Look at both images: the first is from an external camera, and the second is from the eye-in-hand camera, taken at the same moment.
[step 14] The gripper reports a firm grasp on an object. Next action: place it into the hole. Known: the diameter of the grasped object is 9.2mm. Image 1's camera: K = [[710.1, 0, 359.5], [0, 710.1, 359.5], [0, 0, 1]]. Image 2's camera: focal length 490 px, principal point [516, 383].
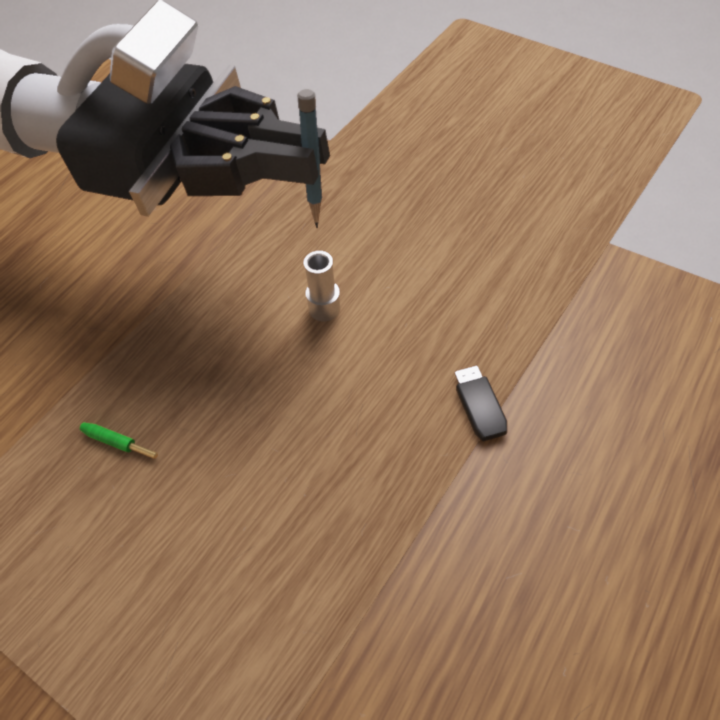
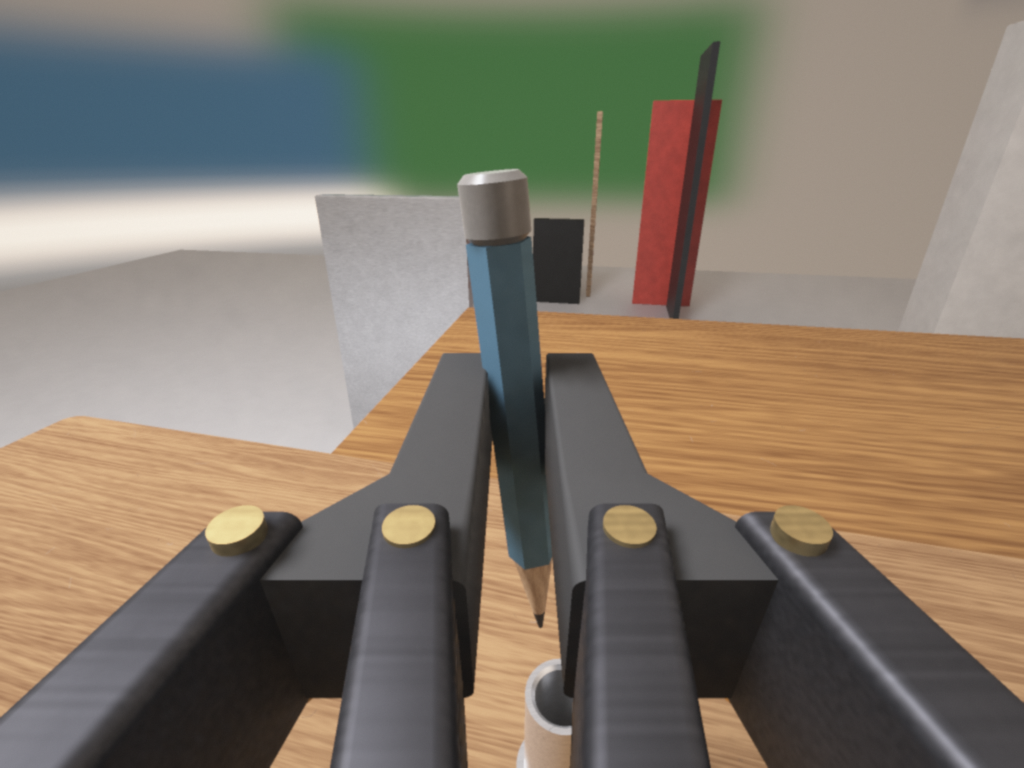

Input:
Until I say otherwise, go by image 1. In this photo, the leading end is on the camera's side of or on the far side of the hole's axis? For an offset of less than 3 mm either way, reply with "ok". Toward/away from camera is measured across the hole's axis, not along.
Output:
Far side
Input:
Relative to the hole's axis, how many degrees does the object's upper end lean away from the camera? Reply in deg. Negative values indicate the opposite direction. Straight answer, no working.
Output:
5
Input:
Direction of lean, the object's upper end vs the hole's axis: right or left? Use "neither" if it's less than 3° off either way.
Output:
neither
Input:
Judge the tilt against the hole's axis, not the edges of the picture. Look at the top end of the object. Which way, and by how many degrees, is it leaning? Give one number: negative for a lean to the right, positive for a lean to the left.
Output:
-2°
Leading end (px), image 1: [316, 227]
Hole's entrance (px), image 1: [318, 261]
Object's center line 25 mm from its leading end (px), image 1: [314, 193]
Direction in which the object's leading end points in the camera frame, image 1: [0.02, 0.63, 0.78]
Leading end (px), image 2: [540, 626]
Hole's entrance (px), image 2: [562, 694]
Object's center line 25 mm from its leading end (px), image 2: [530, 534]
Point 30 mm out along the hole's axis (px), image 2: [569, 601]
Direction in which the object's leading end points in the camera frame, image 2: [0.09, 0.89, 0.44]
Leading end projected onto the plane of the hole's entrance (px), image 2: [538, 697]
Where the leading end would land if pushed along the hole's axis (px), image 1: [320, 254]
